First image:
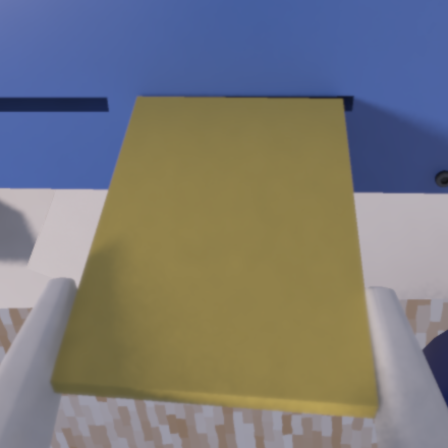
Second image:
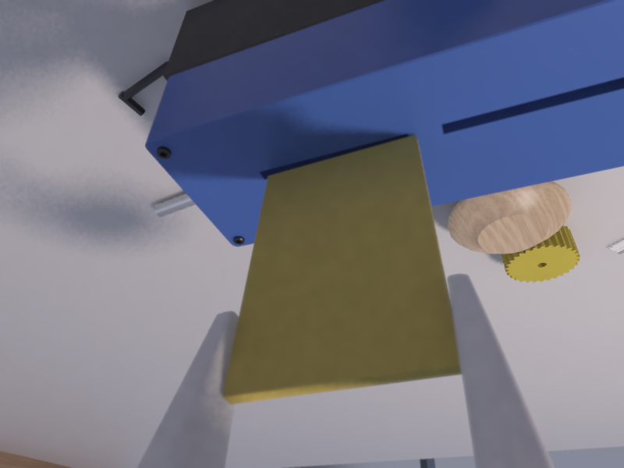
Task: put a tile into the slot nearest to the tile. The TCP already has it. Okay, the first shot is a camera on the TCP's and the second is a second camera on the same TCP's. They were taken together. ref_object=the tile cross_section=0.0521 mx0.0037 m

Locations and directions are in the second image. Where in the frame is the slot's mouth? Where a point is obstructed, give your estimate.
(331, 158)

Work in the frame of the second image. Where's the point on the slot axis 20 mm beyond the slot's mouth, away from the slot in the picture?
(331, 202)

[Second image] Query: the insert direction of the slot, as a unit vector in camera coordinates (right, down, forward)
[0.03, -0.80, 0.60]

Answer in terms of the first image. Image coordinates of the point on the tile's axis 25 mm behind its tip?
(231, 166)

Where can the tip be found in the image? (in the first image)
(237, 103)

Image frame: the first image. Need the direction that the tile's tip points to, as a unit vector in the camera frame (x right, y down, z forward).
[0.12, -0.69, 0.71]

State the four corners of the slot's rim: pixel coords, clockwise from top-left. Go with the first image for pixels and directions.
(147, 96), (354, 95), (352, 111), (148, 111)

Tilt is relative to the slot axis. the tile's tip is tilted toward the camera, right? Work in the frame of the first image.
yes

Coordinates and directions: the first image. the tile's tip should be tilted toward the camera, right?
no

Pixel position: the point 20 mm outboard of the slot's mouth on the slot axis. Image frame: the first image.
(248, 140)

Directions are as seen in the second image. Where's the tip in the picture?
(340, 160)

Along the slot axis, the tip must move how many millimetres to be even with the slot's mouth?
1.3 mm

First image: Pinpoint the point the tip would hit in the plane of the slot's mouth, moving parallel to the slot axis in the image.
(237, 101)

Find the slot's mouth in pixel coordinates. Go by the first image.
(248, 103)

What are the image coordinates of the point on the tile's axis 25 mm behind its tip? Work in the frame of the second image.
(339, 208)

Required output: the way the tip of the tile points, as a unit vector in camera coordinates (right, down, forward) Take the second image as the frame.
[0.06, -0.69, 0.72]

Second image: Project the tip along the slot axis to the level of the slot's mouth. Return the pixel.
(340, 157)

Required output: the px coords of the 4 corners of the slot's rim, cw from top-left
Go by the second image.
(259, 171), (407, 133), (410, 142), (264, 179)

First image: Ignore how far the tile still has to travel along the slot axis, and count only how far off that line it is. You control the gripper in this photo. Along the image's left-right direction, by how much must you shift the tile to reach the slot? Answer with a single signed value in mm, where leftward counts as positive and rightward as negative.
-2.9 mm

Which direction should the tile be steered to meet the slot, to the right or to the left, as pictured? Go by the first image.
It should be steered to the right.
